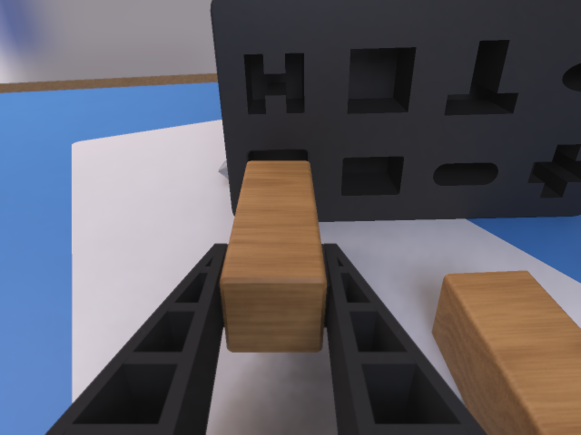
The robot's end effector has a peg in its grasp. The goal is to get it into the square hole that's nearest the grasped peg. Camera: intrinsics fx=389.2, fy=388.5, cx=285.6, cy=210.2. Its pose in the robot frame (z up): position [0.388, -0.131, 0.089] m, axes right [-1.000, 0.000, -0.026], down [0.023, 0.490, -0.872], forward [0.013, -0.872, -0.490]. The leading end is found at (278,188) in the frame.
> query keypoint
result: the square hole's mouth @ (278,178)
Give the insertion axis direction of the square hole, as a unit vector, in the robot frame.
[0.00, -1.00, 0.00]

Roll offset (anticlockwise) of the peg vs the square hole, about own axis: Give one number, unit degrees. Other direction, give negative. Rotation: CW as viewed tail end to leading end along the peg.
-2

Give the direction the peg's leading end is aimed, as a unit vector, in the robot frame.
[0.00, -1.00, 0.00]

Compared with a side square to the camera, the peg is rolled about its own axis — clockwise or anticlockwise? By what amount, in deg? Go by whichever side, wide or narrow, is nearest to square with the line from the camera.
anticlockwise, 2°

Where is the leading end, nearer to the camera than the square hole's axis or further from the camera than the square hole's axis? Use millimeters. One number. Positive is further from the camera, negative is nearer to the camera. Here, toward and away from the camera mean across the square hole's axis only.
-3.6

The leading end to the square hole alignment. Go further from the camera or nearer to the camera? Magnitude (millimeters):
further, 3.6 mm

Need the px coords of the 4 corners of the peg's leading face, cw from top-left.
(249,162), (307,162), (306,213), (251,213)

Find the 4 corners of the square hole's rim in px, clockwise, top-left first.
(247,152), (308,150), (307,203), (251,205)

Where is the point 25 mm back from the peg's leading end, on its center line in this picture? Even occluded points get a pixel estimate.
(277,213)

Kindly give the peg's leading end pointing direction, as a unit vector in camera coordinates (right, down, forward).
[0.00, -0.49, 0.87]

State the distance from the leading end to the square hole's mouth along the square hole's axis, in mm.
19.6 mm

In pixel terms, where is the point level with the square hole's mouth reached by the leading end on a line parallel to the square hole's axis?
(279,172)

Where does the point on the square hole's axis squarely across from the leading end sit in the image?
(278,195)

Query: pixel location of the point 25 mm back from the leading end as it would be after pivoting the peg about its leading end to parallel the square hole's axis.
(277,213)
